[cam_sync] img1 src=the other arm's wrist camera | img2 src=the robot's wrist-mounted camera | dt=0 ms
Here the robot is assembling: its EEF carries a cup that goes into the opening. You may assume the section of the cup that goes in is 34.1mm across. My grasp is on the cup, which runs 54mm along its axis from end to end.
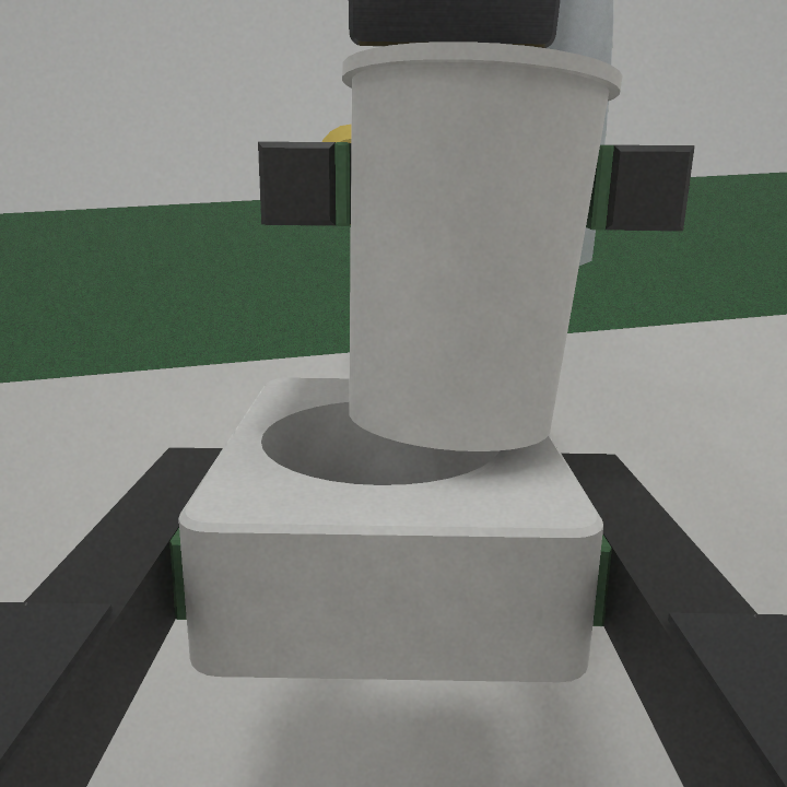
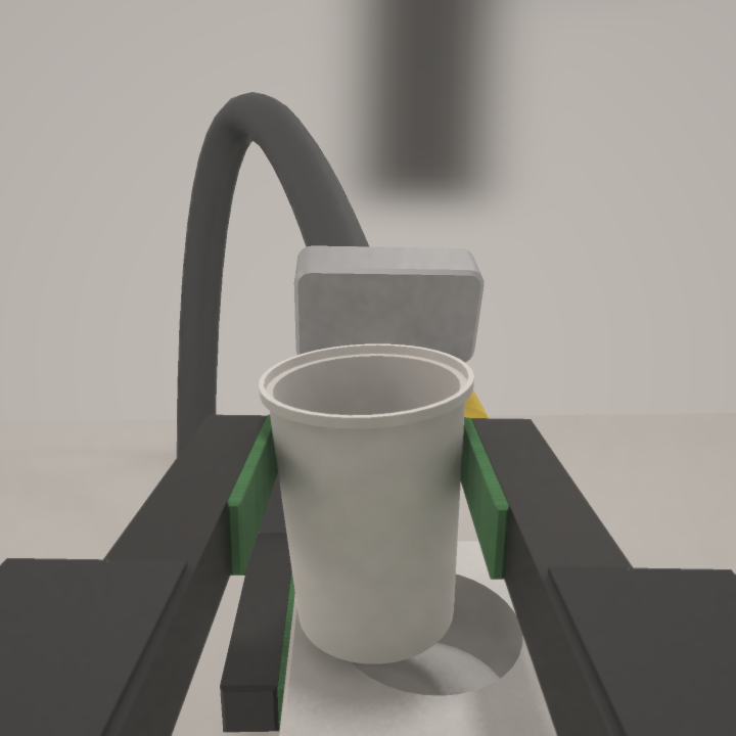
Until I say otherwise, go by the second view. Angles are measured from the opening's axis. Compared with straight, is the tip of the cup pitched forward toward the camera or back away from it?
The tip is pitched back away from the camera.

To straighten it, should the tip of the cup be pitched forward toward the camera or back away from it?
The tip should be pitched forward toward the camera.

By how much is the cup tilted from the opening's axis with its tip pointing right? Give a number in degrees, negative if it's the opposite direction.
3

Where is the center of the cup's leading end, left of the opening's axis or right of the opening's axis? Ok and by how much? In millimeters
left, 11.5 mm

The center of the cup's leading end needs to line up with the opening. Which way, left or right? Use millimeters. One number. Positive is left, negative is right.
-11.5

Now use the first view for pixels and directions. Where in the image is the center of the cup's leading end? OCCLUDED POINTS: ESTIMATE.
(448, 417)

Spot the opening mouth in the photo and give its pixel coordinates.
(381, 436)

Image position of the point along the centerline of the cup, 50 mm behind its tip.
(476, 104)

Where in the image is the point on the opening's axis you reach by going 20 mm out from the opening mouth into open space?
(382, 322)

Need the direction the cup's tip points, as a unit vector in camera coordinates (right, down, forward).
[-0.06, 0.97, 0.24]

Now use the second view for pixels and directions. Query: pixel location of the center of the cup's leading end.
(375, 605)

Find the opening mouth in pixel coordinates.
(427, 623)

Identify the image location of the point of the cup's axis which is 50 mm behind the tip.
(366, 394)

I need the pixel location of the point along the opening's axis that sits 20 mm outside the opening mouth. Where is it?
(431, 544)

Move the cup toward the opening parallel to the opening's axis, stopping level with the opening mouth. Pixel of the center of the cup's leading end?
(375, 620)

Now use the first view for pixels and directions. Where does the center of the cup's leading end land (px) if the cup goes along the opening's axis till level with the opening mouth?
(447, 439)

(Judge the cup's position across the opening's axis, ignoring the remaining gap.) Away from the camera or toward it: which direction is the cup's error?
Toward the camera.

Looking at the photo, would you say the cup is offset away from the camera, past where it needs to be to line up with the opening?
No
